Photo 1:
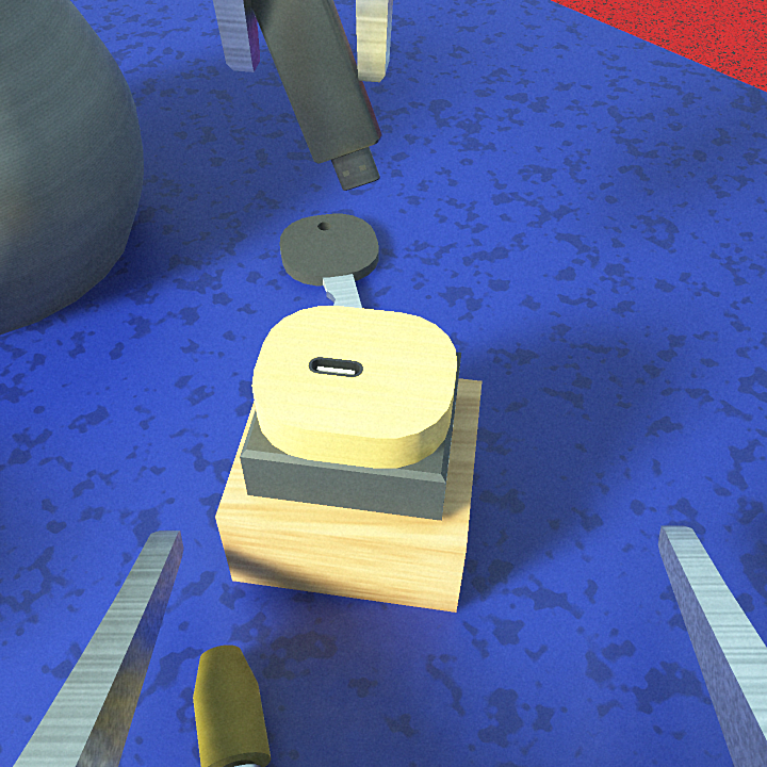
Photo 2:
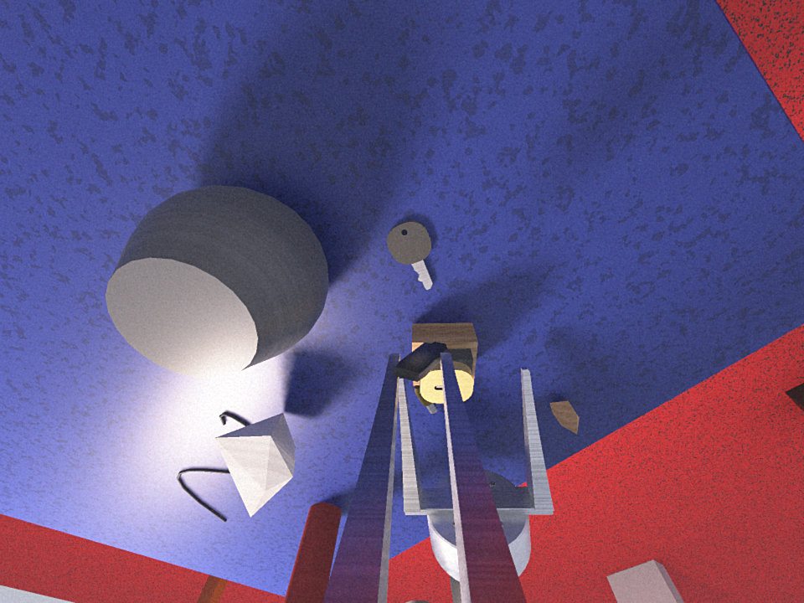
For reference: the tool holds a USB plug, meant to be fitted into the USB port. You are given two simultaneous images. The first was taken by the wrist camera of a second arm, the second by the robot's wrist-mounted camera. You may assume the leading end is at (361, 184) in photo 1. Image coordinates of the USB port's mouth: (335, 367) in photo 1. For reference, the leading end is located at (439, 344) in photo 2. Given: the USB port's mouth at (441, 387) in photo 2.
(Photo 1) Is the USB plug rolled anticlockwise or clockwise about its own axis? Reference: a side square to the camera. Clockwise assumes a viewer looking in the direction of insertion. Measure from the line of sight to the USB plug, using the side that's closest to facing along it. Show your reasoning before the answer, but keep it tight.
Across its leading end, its midline runs from (343, 190) to (380, 178)
Square to the camera, that would run from (343, 192) to (380, 177)
So it's rolled about 18° clockwise
So: clockwise
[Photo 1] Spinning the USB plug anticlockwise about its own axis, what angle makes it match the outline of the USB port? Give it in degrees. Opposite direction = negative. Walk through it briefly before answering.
Across its leading end, its midline runs from (343, 190) to (380, 178)
Matched to the USB port, that would run from (343, 190) to (380, 178)
So it's rolled about 0°
So: 0
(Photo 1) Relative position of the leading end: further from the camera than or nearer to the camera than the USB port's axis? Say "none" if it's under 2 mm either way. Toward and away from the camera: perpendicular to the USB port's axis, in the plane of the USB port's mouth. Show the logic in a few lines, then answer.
Photo 1: leading end at (361, 184), USB port at (335, 367)
Photo 2: leading end at (439, 344), USB port at (441, 387)
Let g be the gap along the axis, d the offset away from photo 1's camera, and s the offset to the right in photo 1
s ≈ 5.9 mm
In photo 1 it looks 36.5 mm out along the axis: 0.68 g + 0.73 d - 0.02 s = 36.5
In photo 2 it looks -23.8 mm out along the axis: 0.72 g - 0.69 d - 0.07 s = -23.8
Solving: g = 8.2 mm, d = 42.5 mm
So: further
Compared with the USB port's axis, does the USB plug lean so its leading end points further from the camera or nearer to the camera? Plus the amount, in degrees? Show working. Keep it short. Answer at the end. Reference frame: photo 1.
If it were straight, the USB plug would be seen about 56° from end-on
It's seen about 79° from end-on
Its back end leans 79 - 56 = 23° further from the camera, so its leading end points nearer to the camera
So: 23 degrees nearer
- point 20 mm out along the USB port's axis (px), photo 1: (331, 280)
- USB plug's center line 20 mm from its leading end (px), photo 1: (324, 86)
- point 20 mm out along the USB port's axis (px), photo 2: (443, 412)
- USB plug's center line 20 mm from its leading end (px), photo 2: (426, 356)
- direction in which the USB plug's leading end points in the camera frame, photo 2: [0.44, -0.18, 0.88]
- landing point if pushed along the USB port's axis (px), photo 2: (438, 335)
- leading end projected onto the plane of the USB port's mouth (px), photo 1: (362, 218)
